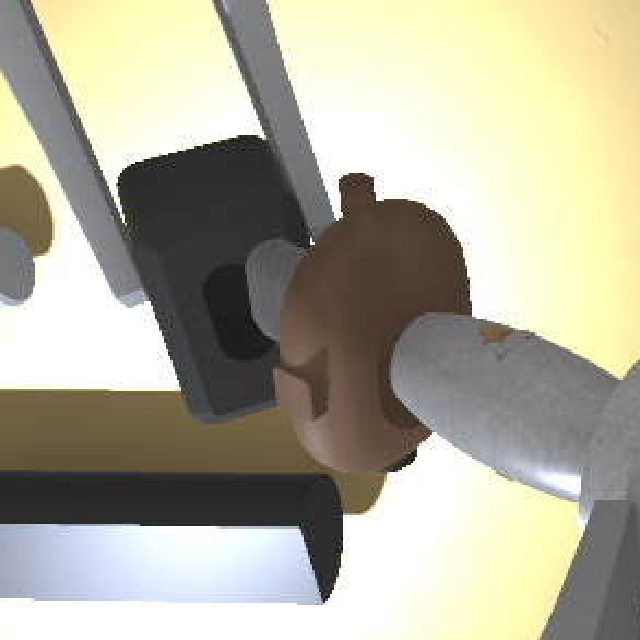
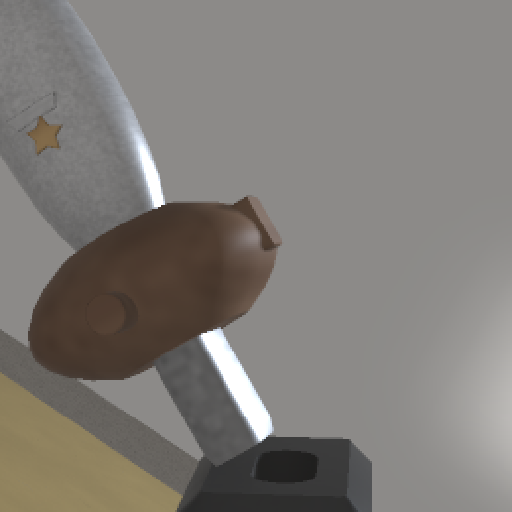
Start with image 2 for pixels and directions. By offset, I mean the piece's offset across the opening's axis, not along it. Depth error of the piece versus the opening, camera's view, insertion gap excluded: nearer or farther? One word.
nearer
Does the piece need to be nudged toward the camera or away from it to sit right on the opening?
Away from it
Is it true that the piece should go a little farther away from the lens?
Yes
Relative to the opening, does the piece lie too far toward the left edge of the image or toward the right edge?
It lies too far toward the left edge.
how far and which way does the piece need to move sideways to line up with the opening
3.2 mm right
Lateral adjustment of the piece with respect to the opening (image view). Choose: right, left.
Right
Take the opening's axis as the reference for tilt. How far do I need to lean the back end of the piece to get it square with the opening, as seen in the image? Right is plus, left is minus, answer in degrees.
30°
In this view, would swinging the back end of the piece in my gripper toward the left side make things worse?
Yes
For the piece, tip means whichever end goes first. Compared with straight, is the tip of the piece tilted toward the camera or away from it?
The tip is tilted 11° toward the camera.
